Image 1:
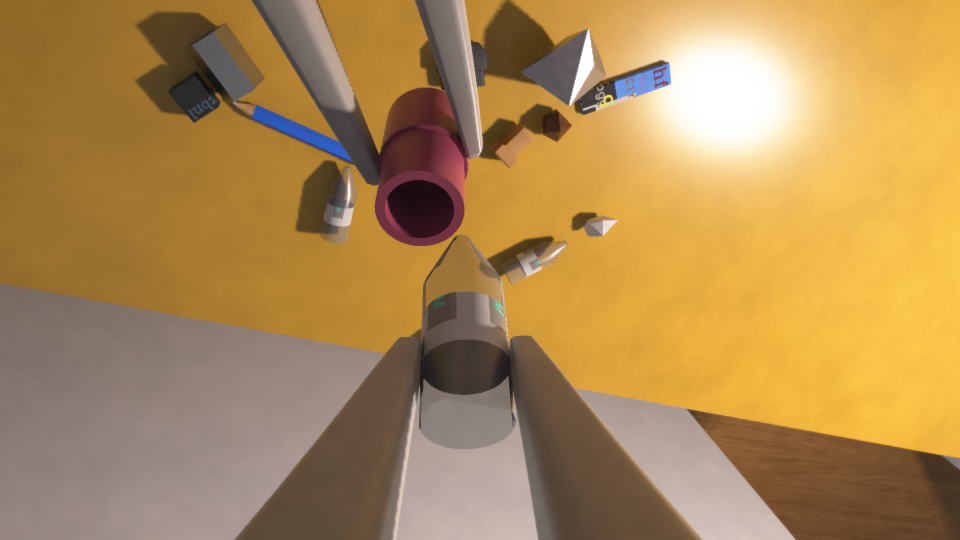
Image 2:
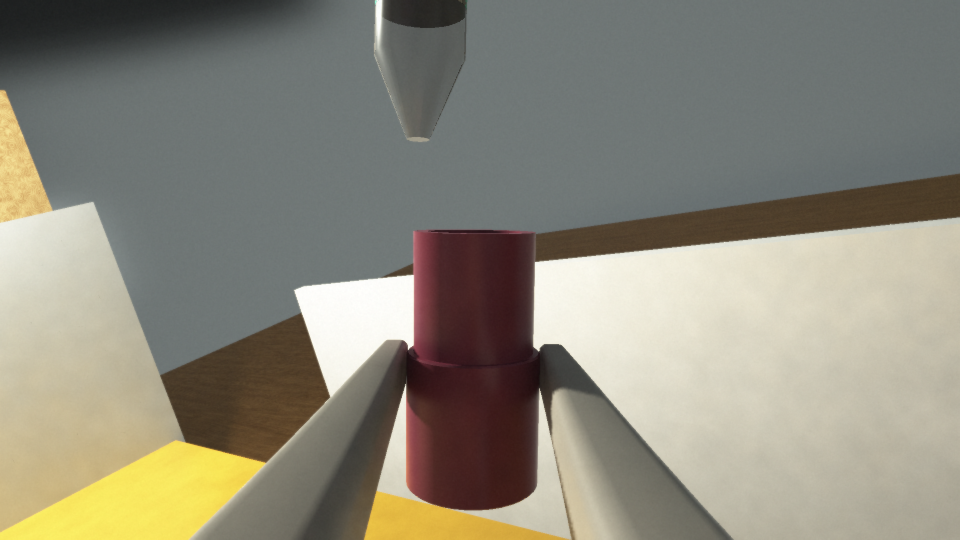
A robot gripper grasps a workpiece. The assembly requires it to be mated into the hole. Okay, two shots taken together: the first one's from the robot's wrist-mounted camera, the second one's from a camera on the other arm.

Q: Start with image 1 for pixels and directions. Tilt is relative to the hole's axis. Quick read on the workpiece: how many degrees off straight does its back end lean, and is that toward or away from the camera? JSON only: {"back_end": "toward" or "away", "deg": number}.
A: {"back_end": "away", "deg": 6}

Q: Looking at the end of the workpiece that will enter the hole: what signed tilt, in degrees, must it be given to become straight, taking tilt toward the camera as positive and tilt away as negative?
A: -6°

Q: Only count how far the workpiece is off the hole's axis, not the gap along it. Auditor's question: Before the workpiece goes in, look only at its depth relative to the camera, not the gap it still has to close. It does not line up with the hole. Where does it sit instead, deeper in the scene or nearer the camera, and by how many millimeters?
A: Nearer the camera, 3.5 mm

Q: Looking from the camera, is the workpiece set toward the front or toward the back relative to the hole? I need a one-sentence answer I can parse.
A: It is set toward the front.

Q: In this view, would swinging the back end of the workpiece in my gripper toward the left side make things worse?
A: No

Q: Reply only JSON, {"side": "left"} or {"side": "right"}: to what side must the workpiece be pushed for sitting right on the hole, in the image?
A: {"side": "left"}

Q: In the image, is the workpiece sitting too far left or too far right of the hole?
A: Right

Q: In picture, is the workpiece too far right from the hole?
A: Yes
